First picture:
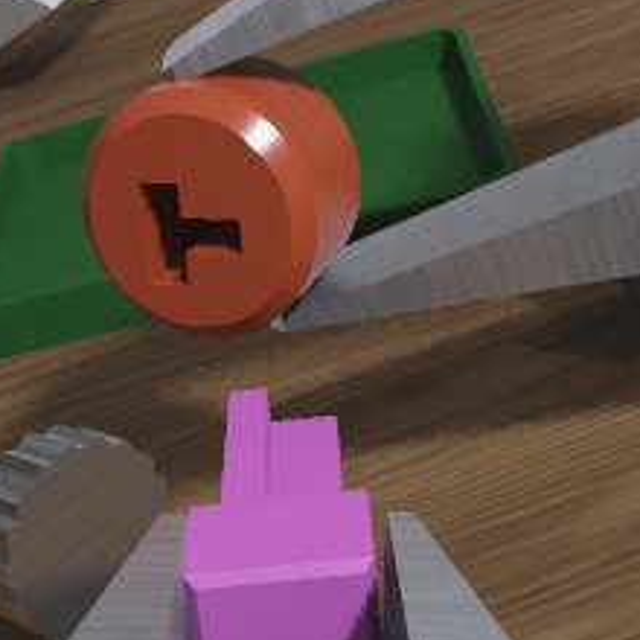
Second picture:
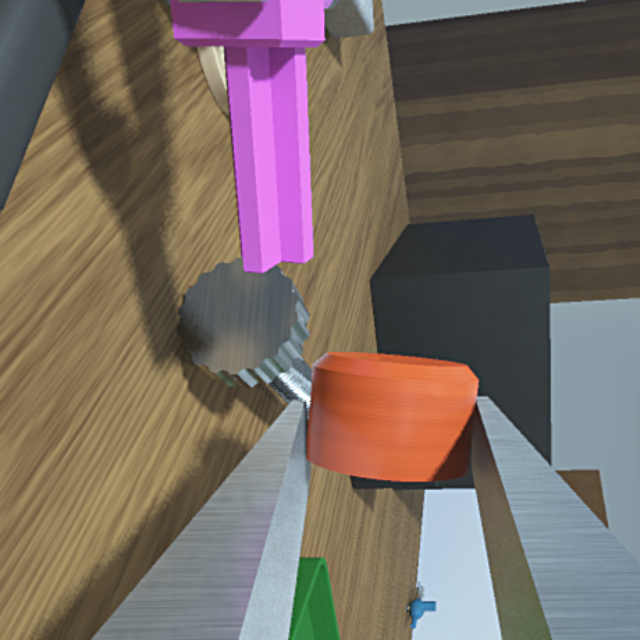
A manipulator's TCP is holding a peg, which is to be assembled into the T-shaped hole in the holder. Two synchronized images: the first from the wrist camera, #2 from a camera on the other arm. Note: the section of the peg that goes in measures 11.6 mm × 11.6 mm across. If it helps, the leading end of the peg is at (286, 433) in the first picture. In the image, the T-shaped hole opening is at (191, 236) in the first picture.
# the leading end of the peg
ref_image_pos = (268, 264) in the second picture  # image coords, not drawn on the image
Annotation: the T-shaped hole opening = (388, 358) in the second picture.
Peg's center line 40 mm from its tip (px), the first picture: (288, 609)
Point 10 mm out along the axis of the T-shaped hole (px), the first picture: (157, 263)
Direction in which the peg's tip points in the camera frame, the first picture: [-0.01, -0.47, 0.88]
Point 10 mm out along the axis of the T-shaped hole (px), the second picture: (393, 303)
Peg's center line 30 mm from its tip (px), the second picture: (254, 65)
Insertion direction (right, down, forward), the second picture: [-0.09, 0.99, 0.14]
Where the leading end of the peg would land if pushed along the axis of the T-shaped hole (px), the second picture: (262, 349)
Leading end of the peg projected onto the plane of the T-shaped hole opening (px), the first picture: (327, 382)
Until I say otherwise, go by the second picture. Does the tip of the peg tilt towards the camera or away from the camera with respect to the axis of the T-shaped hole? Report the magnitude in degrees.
Away, 19°
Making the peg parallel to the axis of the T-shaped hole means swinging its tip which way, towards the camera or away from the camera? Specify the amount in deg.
Towards, 19°
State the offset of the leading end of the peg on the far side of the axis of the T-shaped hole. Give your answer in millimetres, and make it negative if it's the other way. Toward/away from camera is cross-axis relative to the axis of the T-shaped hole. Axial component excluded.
-8.2
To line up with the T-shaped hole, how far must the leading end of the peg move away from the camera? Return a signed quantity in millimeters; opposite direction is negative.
8.2
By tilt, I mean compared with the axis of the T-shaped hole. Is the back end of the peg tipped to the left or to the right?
left
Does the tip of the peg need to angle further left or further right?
Further left
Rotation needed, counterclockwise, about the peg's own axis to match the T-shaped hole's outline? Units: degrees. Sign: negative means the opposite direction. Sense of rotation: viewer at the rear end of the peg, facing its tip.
-2
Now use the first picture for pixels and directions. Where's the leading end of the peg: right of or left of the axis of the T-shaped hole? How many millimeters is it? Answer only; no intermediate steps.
Right, 17.2 mm
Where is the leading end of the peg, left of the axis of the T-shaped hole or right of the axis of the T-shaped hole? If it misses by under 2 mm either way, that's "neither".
Right
